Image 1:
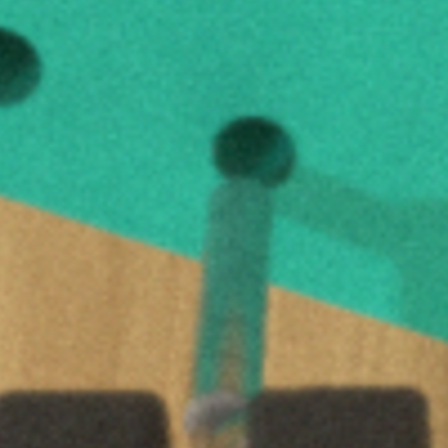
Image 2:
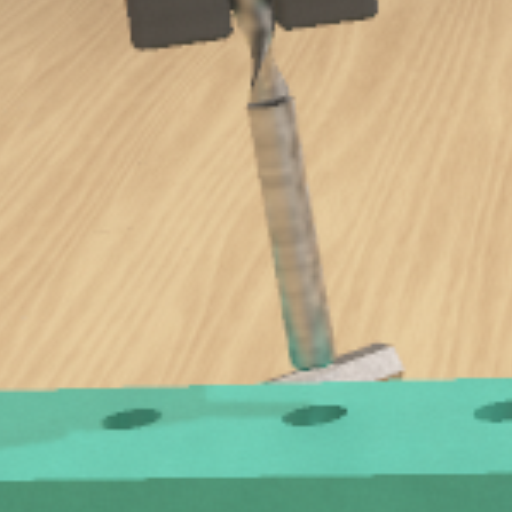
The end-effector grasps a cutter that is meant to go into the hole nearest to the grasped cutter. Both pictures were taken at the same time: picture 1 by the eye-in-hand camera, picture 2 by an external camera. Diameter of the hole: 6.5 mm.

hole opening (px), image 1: (254, 154)
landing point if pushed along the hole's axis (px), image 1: (246, 171)
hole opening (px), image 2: (314, 415)
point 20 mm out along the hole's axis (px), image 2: (287, 217)
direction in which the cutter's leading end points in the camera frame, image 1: [-0.01, -0.53, 0.85]
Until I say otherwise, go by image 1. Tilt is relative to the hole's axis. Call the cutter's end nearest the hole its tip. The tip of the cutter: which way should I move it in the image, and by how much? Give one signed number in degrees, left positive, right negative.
-1.9°
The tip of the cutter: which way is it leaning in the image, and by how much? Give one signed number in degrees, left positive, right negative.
1.9°
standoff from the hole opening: 4.7 mm
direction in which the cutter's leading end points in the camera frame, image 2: [0.16, 0.98, 0.08]
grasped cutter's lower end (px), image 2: (314, 364)
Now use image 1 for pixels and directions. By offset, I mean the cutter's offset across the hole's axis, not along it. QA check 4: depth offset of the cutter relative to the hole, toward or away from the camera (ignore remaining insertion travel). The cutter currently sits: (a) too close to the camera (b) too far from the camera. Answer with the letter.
b
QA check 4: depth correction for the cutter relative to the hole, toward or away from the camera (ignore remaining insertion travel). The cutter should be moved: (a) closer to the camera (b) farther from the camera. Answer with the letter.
a
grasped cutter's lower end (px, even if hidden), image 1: (241, 202)
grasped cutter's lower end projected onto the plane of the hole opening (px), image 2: (320, 409)
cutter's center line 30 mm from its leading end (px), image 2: (264, 69)
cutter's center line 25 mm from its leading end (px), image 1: (223, 406)
